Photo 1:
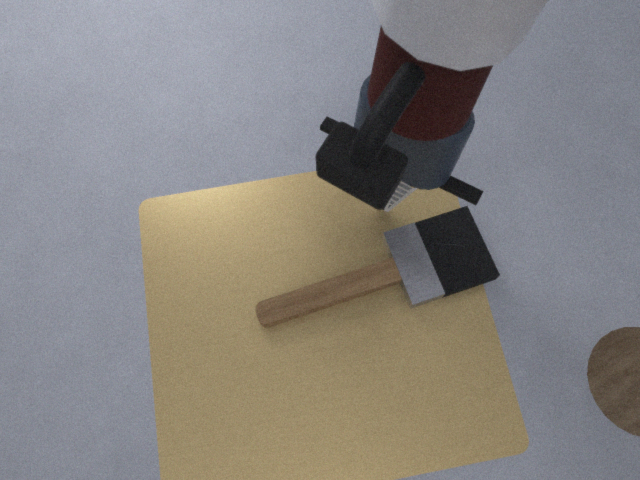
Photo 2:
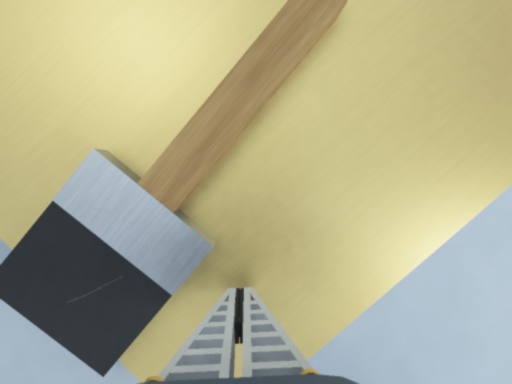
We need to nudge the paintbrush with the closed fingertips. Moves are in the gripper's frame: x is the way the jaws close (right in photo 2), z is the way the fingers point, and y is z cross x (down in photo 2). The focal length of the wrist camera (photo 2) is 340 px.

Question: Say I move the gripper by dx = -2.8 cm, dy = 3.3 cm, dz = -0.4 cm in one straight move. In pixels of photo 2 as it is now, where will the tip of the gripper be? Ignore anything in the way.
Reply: (176, 377)

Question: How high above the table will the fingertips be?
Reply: 0.9 cm

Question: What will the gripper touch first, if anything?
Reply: Nothing
